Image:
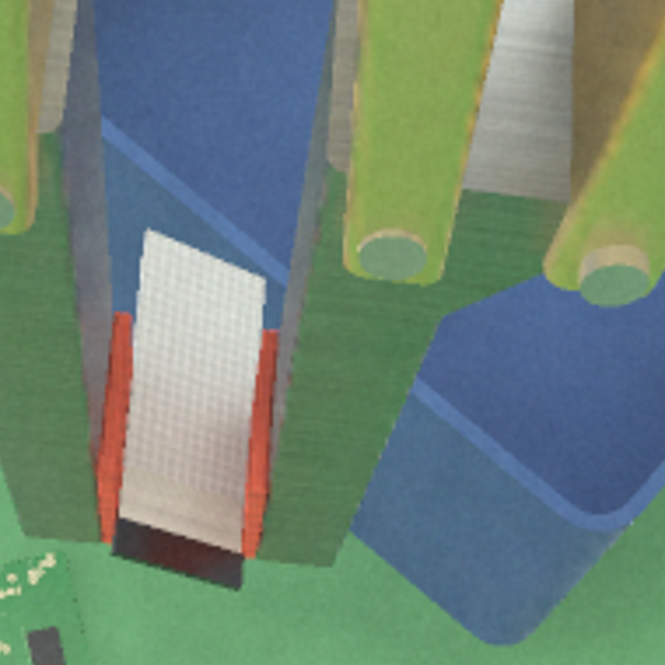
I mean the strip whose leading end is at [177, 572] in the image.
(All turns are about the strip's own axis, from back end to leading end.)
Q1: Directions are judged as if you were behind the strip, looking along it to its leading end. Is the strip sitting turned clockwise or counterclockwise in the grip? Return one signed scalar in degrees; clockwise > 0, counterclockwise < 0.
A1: -25
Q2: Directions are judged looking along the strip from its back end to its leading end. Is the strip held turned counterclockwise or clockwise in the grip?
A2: counterclockwise
